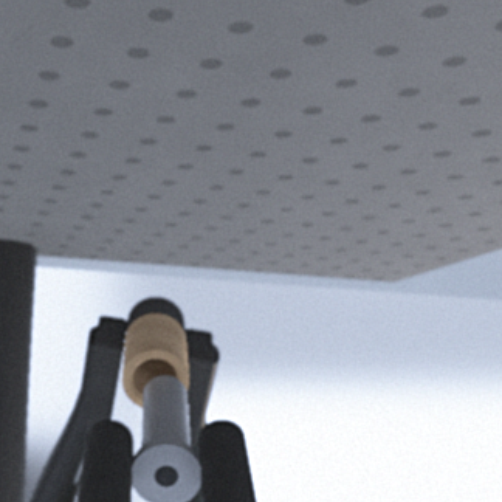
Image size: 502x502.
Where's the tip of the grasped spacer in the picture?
(165, 395)
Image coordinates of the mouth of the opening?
(155, 380)
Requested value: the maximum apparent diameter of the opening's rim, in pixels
45 px
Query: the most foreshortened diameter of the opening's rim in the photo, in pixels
40 px
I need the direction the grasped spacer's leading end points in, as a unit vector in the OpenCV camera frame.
[0.02, -0.23, 0.97]
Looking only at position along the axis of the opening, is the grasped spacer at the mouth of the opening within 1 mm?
no
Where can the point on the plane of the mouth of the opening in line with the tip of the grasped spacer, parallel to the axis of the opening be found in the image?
(164, 380)
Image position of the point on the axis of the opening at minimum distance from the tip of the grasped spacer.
(155, 395)
